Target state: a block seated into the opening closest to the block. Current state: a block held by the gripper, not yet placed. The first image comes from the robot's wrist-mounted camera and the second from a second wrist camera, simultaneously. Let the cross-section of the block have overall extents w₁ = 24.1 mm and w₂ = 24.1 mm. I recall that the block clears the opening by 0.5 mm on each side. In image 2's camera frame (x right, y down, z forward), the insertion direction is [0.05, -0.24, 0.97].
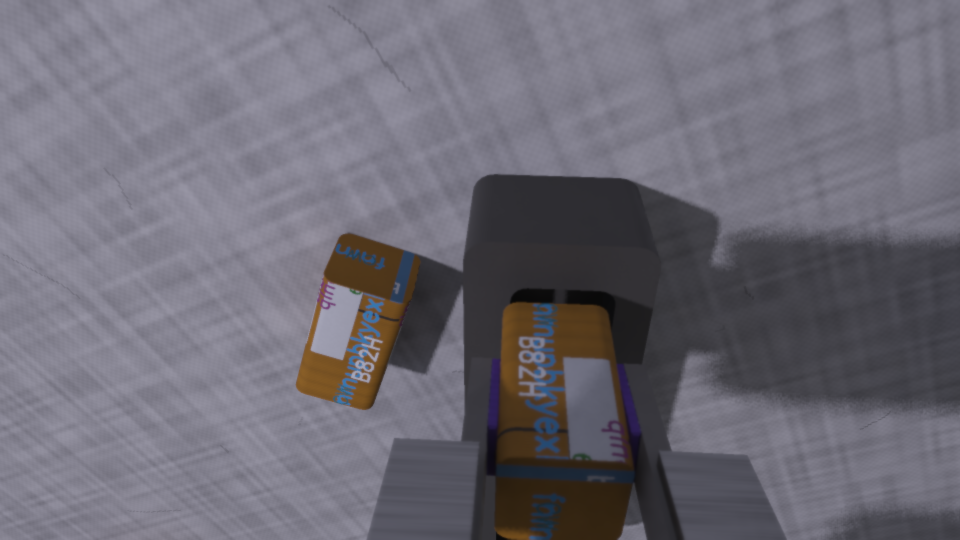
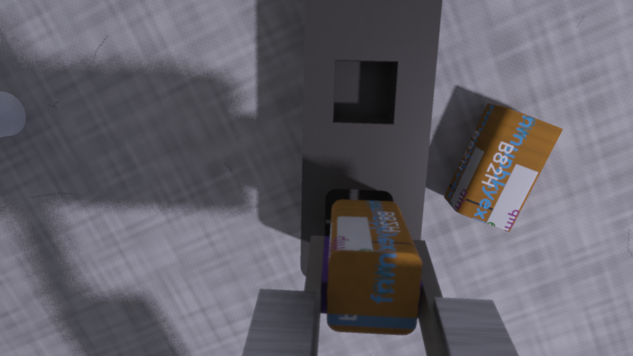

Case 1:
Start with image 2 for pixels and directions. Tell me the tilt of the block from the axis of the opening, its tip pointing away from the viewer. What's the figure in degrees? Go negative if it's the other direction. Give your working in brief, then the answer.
Tip at (364, 232)
30 mm back along its center line: (369, 270)
If it were straight, that would be at (369, 269)
The difference has a component of 0.6 px away from the viewer
At about 3.13 px/mm, that's 0.6 / 3.13 = 0.2 mm
Its rear end leans asin(0.2 / 30) = 0° that way
Answer: 0
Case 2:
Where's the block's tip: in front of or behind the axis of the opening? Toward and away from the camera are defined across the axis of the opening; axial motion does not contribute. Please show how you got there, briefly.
Image 2: tip at (364, 232), opening at (358, 221)
Image 1: tip at (552, 343), opening at (559, 330)
Let g be the gap along the axis, d the offset away from image 2's camera, and s the offset to the right in image 2
s ≈ 1.7 mm
In image 2 it looks 3.9 mm out along the axis: 0.34 g + 0.94 d - 0.01 s = 3.9
In image 1 it looks 3.1 mm out along the axis: 0.65 g - 0.76 d + 0.04 s = 3.1
Solving: g = 6.7 mm, d = 1.7 mm
Answer: behind
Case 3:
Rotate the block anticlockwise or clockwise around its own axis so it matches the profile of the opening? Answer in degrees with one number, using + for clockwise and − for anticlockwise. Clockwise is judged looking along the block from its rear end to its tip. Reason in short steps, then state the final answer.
Across its tip, its midline runs from (331, 230) to (397, 233)
Matched to the opening, that would run from (331, 230) to (397, 233)
So it's rolled about 0°
Answer: 0
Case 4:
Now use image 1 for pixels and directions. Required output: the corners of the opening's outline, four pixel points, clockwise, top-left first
(510, 287), (617, 291), (605, 369), (507, 365)
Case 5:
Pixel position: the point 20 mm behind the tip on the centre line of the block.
(556, 406)
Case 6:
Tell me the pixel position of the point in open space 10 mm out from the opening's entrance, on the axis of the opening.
(561, 358)
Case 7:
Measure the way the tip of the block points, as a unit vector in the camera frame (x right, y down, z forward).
[0.06, -0.57, 0.82]
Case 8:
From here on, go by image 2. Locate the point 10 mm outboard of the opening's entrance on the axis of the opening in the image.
(359, 231)
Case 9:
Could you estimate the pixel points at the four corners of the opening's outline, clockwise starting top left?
(325, 188), (394, 191), (389, 254), (323, 251)
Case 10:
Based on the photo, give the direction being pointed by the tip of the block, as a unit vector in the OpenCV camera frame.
[0.05, -0.25, 0.97]
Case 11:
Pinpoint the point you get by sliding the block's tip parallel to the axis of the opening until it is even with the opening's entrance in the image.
(363, 225)
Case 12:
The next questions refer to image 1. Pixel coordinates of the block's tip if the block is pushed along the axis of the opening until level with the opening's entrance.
(552, 325)
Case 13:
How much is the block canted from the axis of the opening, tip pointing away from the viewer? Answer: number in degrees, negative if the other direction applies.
0
